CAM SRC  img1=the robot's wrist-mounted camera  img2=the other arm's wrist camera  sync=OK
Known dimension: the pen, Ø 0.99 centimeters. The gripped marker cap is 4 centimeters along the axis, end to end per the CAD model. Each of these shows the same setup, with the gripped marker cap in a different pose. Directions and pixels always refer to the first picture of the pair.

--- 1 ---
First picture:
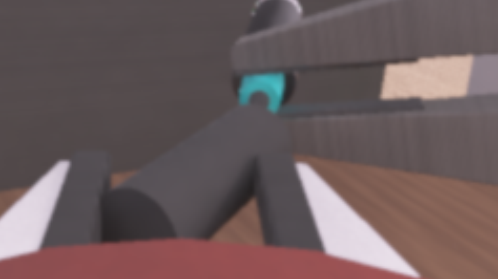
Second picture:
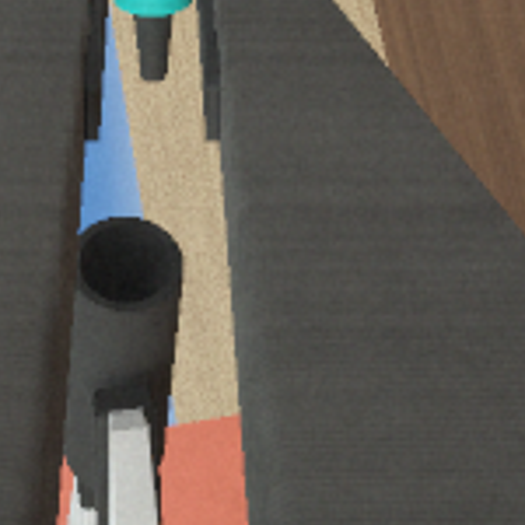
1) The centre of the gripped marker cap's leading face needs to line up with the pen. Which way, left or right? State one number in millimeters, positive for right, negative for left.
-1

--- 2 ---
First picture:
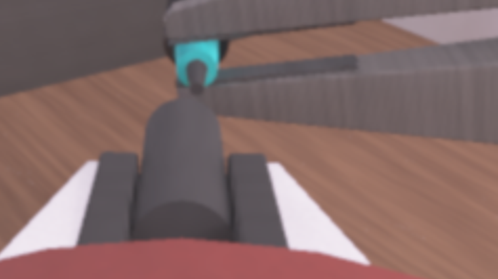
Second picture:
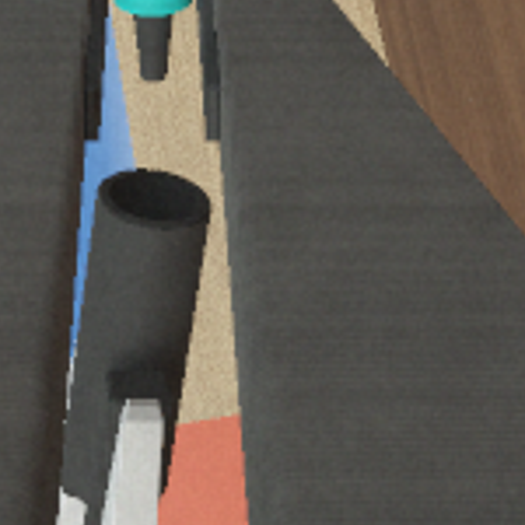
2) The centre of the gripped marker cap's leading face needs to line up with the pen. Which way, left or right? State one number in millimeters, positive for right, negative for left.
+3

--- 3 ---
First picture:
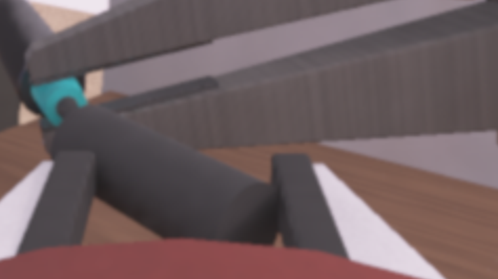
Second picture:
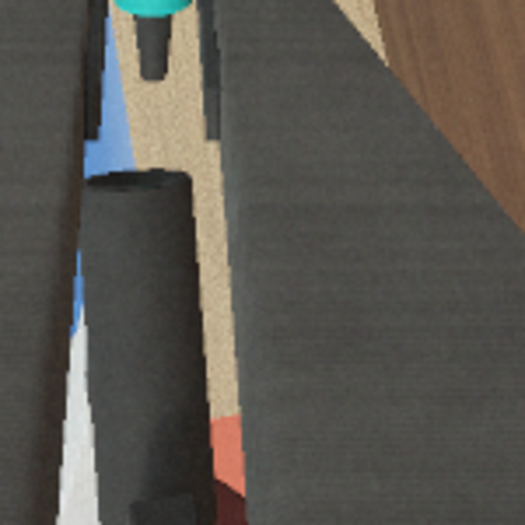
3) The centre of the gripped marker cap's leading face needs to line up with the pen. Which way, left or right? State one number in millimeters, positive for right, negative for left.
+2
